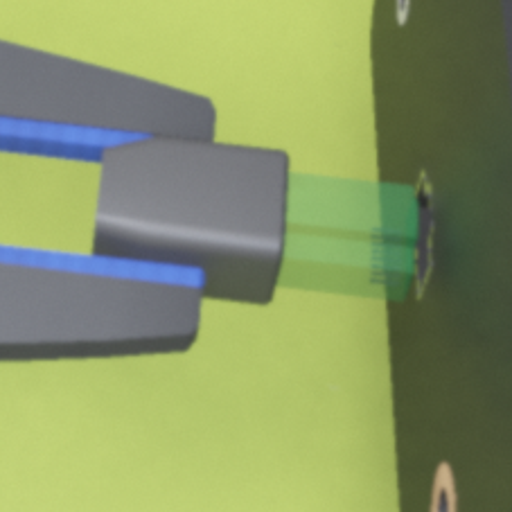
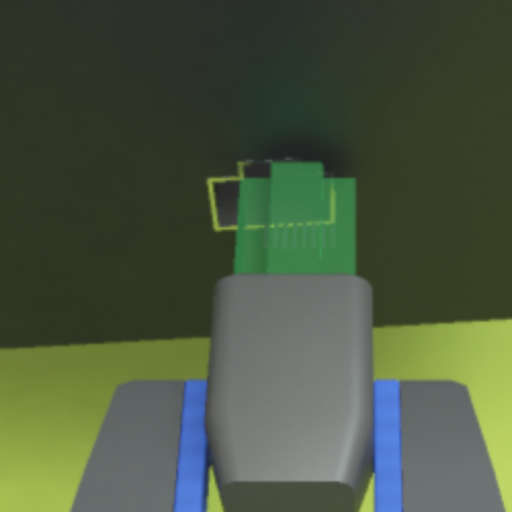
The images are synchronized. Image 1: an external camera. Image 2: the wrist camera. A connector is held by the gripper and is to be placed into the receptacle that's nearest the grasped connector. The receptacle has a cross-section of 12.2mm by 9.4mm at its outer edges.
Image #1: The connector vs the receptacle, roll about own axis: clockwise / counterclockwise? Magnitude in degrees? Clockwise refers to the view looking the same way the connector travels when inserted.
0.0 degrees
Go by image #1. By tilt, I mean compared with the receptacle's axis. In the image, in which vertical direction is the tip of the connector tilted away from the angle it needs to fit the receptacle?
Down
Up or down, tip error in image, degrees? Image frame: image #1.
Down 3.6°
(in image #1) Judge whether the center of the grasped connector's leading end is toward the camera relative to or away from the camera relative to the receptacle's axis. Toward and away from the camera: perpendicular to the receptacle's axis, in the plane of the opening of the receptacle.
toward
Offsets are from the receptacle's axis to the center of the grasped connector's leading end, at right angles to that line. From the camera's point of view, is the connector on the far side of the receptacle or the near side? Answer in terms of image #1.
The near side
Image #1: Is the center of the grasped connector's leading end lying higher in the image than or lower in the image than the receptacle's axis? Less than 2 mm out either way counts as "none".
none
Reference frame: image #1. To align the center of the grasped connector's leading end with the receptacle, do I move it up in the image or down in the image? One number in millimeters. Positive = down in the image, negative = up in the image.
-1
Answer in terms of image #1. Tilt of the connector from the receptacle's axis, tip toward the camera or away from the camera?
toward
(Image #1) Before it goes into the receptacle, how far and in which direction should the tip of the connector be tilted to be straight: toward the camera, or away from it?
2.0° away from the camera
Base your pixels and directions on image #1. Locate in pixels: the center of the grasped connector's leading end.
(410, 244)
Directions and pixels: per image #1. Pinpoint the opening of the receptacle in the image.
(421, 234)
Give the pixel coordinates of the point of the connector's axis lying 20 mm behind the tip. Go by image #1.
(237, 223)
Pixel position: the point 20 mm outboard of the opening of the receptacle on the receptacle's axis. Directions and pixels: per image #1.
(250, 225)
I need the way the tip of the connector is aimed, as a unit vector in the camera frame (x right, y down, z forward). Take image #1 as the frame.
[0.99, 0.11, -0.03]
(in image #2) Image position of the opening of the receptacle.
(272, 201)
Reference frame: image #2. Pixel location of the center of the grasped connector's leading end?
(299, 198)
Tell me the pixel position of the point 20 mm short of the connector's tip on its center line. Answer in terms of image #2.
(293, 356)
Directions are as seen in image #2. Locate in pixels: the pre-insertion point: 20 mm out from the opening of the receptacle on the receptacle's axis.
(280, 356)
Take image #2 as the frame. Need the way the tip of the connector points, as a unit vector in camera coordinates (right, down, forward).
[0.00, -0.84, 0.54]
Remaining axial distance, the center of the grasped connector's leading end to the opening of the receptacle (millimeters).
2 mm
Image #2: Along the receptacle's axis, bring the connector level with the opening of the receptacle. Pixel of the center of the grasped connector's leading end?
(298, 184)
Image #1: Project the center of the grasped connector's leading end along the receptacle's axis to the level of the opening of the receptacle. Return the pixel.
(426, 244)
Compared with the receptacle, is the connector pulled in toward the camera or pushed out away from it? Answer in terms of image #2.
Pulled in
